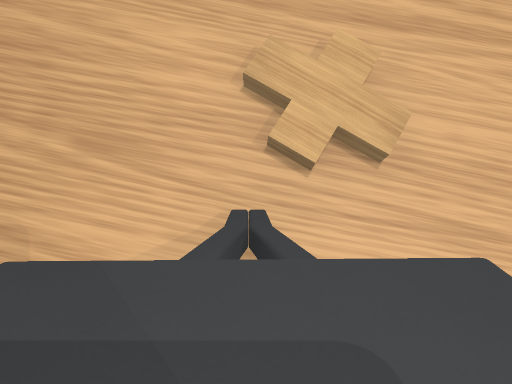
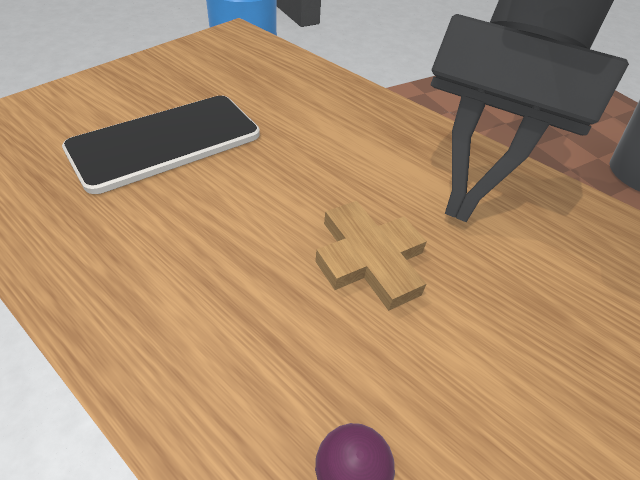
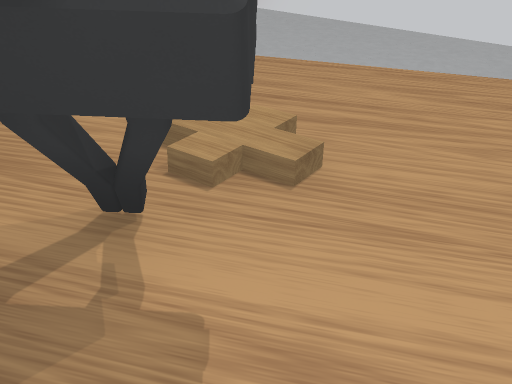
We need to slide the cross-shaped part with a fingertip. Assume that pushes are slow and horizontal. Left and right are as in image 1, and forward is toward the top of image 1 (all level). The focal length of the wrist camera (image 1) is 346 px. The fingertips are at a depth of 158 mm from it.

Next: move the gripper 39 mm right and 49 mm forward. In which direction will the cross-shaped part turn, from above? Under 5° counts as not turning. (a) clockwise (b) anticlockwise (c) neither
b
